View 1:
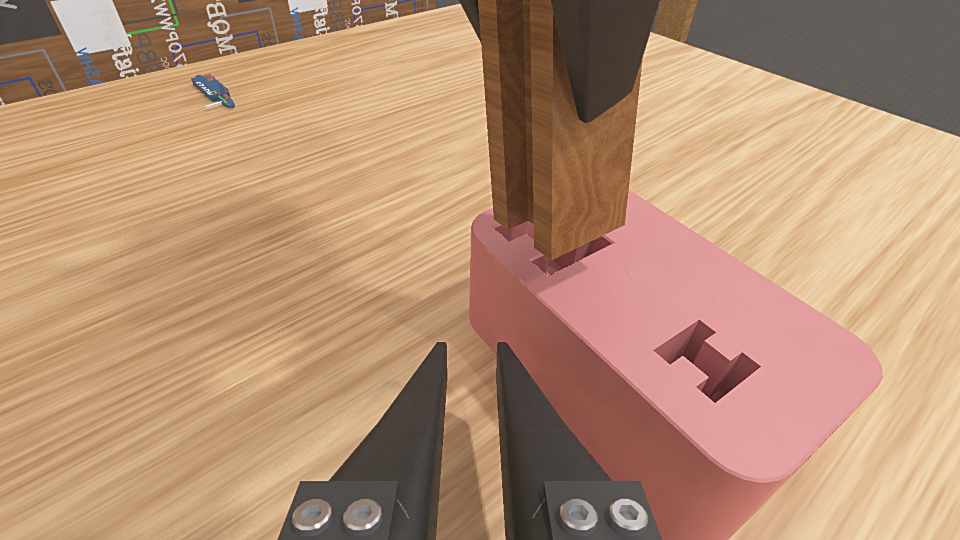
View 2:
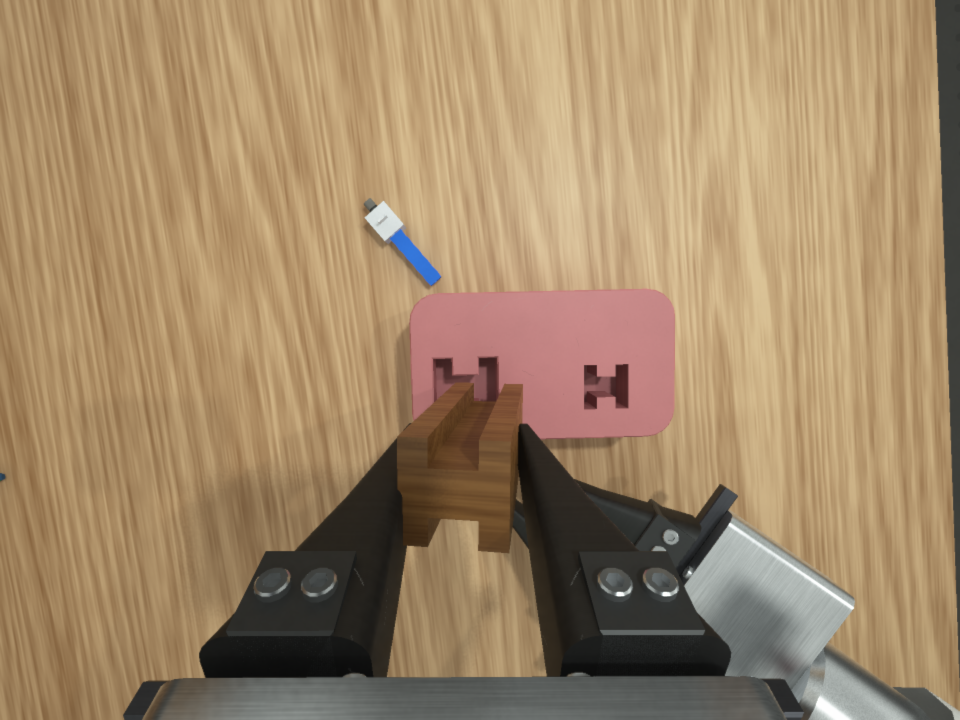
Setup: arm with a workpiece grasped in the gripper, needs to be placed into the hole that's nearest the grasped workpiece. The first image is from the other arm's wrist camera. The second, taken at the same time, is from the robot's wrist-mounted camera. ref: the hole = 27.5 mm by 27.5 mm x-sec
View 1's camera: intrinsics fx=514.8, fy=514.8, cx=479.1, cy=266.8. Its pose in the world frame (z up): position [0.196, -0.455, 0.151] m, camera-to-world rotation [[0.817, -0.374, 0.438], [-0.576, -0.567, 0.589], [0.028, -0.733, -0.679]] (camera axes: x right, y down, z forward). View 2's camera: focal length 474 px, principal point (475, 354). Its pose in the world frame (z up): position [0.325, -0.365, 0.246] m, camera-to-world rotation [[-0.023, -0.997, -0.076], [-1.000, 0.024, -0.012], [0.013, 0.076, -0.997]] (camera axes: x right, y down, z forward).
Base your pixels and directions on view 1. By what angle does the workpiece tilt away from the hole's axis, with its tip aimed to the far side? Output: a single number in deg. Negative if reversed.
-5

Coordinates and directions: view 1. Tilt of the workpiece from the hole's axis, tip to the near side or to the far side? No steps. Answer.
Near side

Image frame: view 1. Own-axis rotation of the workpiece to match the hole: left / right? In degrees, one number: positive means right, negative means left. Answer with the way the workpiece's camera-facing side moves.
2

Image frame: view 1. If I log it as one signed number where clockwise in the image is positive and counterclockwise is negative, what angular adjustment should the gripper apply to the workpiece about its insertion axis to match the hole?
-2°

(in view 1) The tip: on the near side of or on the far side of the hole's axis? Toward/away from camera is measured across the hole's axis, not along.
Near side

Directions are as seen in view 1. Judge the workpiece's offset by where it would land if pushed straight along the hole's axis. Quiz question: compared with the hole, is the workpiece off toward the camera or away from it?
Toward it
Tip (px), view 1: (557, 222)
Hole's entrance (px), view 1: (552, 234)
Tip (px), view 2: (488, 416)
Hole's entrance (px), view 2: (465, 390)
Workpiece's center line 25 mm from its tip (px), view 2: (481, 433)
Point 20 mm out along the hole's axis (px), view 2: (465, 398)
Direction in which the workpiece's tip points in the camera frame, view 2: [0.13, -0.10, 0.99]
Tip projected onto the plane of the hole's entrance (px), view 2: (487, 409)
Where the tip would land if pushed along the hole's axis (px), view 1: (551, 259)

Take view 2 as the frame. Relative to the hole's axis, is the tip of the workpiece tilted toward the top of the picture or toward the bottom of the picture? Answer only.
Up

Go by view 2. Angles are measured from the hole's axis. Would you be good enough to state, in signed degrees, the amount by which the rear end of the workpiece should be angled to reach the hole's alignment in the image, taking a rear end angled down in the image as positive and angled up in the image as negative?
-2°

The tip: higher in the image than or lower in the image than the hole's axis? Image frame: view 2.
Lower
